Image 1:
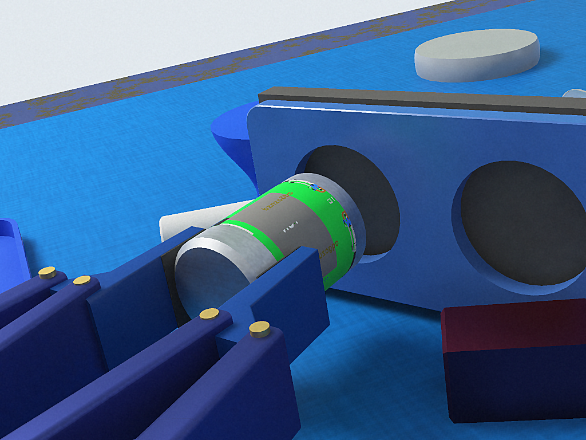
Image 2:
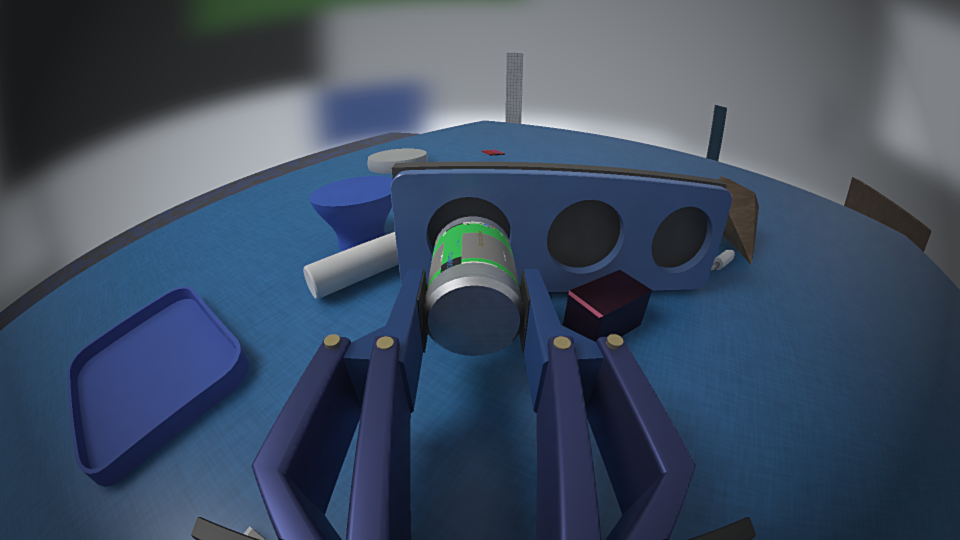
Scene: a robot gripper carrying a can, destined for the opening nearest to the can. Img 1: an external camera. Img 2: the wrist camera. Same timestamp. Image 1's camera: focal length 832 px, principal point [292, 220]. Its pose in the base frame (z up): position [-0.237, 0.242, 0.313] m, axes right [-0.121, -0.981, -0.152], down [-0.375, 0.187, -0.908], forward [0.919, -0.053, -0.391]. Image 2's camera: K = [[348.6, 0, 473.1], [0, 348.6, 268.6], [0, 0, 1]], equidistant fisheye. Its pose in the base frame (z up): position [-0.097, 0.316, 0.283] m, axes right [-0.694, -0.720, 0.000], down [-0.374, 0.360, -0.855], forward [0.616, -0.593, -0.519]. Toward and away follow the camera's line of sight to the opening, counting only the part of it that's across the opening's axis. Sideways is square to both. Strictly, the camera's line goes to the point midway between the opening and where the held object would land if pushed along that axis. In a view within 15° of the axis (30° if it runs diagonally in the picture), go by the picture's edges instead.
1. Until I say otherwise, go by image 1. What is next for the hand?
It's lined up and straight, so slide it straight in.
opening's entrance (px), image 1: [344, 205]
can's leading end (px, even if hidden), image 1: [322, 221]
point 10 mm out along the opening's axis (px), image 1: [327, 217]
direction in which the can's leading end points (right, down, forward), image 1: [0.58, -0.40, 0.71]
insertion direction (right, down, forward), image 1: [0.59, -0.40, 0.70]
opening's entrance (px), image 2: [468, 237]
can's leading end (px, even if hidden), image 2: [472, 249]
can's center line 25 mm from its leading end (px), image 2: [473, 279]
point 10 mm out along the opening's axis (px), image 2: [468, 246]
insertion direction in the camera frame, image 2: [0.00, -0.52, 0.85]
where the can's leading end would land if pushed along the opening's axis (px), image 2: [472, 235]
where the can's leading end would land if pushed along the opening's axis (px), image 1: [348, 203]
